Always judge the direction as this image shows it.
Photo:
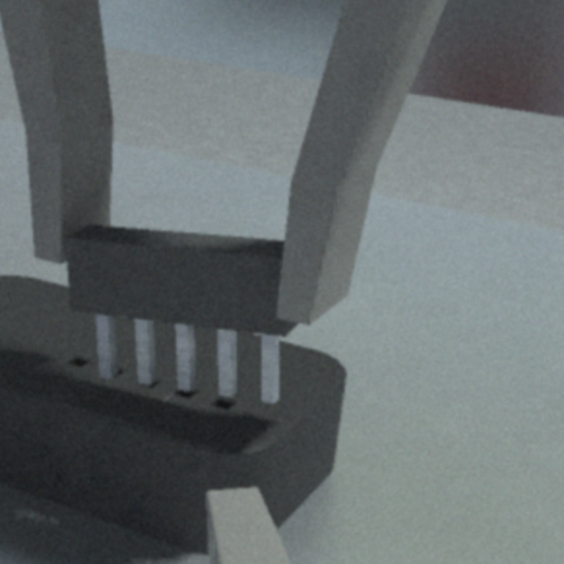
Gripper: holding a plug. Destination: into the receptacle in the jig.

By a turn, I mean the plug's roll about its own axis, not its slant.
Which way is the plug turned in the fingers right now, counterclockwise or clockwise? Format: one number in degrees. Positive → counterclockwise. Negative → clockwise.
4
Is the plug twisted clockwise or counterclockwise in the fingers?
Counterclockwise
